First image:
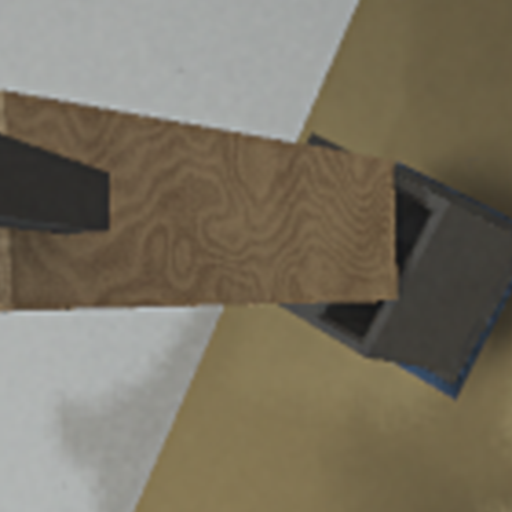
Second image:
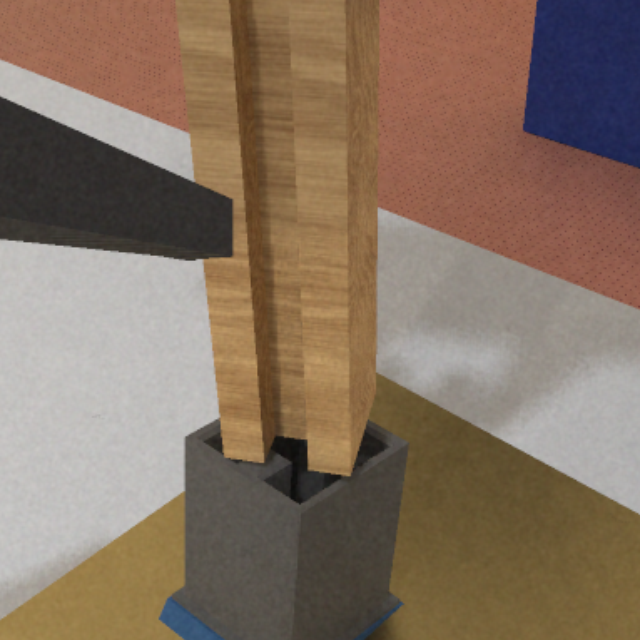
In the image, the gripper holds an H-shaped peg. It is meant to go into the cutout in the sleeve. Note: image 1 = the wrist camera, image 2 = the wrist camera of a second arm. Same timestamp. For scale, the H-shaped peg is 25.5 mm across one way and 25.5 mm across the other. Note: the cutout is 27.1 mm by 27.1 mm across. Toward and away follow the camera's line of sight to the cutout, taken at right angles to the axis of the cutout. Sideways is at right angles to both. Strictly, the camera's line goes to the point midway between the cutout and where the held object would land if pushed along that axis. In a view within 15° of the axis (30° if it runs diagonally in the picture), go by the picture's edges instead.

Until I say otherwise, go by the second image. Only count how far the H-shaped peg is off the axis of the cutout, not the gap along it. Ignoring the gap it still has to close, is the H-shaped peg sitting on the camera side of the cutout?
No
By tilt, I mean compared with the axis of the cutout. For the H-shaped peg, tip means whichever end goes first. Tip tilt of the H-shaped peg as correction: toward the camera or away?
As correction, the tip should be tilted 6° toward the camera.
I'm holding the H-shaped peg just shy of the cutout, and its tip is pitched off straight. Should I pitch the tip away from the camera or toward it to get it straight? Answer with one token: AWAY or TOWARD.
TOWARD
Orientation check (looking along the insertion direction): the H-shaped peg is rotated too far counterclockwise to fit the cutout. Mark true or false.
True
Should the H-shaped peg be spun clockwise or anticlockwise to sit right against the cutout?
clockwise
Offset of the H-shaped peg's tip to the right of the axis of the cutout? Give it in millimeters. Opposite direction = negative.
0.9
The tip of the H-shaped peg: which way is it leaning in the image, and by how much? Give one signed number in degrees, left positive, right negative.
-5°
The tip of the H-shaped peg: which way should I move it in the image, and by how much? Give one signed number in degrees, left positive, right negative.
5°
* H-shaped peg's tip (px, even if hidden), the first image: (336, 234)
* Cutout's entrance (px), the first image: (338, 242)
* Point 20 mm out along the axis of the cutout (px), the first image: (290, 226)
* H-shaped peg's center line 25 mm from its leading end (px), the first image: (266, 230)
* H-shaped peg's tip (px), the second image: (302, 428)
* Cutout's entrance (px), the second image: (297, 439)
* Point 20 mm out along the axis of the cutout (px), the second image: (302, 357)
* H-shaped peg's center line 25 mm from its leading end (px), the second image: (297, 330)
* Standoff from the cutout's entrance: 2.2 mm
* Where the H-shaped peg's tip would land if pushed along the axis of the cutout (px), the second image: (301, 437)
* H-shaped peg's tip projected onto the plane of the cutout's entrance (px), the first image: (341, 236)
